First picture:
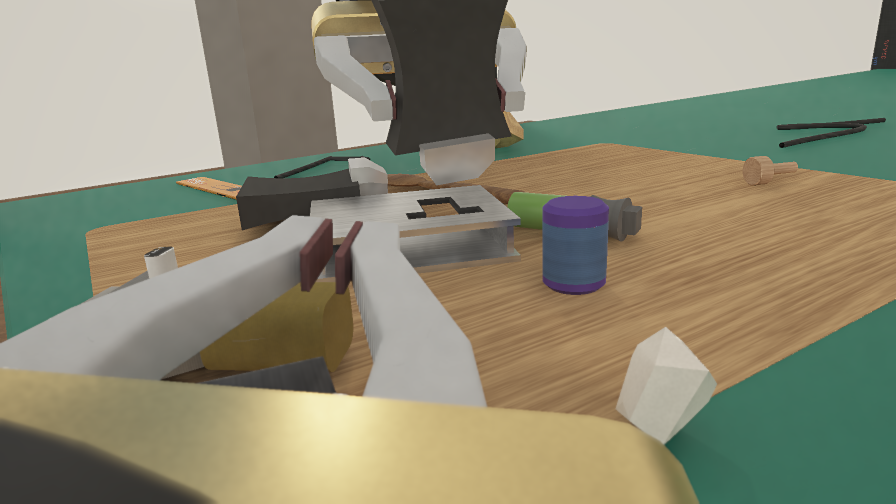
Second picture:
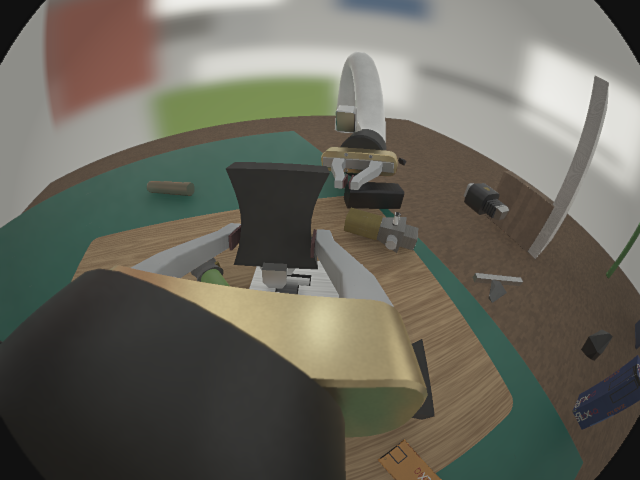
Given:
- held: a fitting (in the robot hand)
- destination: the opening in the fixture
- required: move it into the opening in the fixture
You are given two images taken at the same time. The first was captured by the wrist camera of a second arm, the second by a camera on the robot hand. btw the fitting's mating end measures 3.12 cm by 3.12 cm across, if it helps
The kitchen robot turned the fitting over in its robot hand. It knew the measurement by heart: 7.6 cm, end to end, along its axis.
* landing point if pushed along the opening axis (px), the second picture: (278, 291)
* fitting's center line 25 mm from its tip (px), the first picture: (447, 120)
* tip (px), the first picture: (450, 173)
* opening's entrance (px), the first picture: (439, 206)
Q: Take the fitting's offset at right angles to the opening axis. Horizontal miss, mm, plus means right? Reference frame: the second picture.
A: -6.1 mm
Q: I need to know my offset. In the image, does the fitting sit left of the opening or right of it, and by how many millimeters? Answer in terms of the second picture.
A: Left of it, 6.1 mm
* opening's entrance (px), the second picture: (286, 290)
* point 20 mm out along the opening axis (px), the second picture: (285, 272)
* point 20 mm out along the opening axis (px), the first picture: (437, 163)
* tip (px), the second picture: (276, 278)
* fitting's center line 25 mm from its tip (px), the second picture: (276, 247)
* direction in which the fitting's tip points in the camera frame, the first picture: [0.05, 0.86, 0.51]
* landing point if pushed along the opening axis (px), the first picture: (452, 204)
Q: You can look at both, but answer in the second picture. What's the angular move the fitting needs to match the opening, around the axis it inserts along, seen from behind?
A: 7 degrees clockwise
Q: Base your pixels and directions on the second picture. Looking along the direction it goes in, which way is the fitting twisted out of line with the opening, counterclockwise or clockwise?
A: It's twisted 7° counterclockwise out of line.
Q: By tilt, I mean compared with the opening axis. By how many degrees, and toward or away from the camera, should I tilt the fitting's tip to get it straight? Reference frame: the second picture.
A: 10 degrees, away from the camera.
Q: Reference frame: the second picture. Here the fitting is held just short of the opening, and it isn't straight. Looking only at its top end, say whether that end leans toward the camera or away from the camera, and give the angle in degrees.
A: Away from the camera, 10°
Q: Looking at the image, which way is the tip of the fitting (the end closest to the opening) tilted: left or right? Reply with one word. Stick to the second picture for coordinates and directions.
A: left
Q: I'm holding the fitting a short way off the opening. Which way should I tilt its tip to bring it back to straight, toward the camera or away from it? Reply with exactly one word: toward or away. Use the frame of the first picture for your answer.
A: toward
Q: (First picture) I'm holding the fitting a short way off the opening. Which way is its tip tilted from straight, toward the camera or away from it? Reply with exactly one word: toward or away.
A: away
